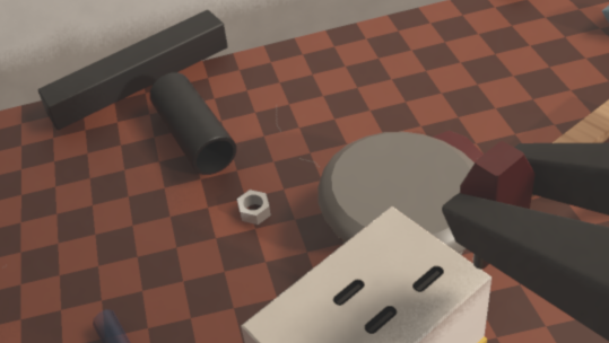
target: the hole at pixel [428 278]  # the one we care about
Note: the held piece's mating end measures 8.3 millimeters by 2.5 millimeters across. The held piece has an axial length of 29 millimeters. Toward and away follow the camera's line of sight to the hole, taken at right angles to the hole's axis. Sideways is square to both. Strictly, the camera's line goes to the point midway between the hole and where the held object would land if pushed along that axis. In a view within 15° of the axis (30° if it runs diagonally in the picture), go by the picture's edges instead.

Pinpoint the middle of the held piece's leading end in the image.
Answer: [489, 256]
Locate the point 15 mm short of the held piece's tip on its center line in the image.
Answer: [494, 209]
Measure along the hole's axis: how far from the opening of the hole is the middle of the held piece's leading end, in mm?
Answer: 12.4 mm
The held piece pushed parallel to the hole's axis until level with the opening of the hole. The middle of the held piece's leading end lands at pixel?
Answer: [485, 291]
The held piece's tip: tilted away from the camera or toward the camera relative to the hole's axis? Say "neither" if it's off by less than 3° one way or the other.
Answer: neither
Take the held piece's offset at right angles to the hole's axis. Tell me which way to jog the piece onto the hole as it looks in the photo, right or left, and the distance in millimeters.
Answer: Left, 11.2 millimeters
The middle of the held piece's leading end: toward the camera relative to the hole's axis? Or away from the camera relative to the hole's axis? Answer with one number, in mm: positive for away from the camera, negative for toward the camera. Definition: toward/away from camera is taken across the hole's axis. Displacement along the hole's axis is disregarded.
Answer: -0.6
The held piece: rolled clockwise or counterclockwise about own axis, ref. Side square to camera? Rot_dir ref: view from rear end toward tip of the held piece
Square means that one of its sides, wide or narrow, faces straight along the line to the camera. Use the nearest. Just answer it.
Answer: clockwise
